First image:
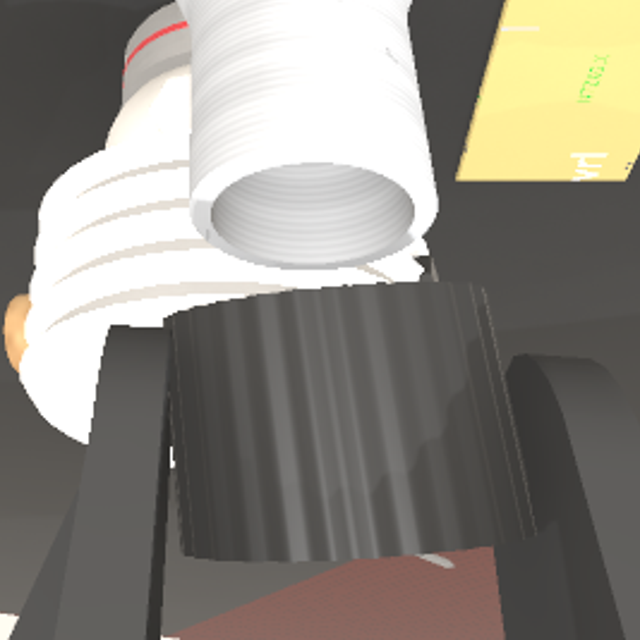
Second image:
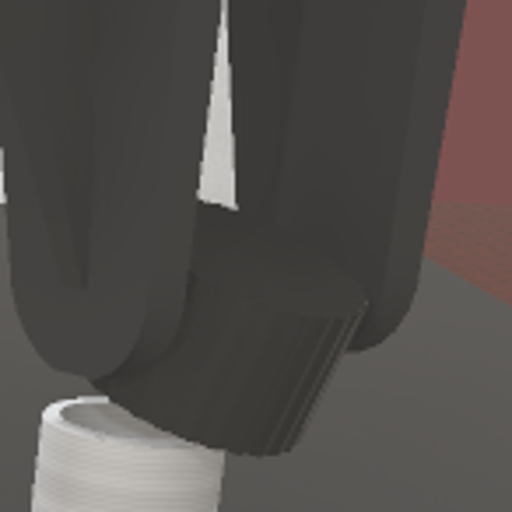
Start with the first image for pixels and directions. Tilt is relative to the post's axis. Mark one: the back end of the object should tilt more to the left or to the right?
left
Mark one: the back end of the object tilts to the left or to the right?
right
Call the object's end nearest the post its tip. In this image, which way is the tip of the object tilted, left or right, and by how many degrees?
Left, 4 degrees
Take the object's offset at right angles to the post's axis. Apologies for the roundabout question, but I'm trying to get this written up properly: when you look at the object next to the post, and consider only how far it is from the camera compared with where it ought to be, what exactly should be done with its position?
Move it closer to the camera
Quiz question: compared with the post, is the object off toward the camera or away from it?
Away from it
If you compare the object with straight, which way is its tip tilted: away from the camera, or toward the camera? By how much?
Toward the camera, 18 degrees
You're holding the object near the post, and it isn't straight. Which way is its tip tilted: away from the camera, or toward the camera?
toward
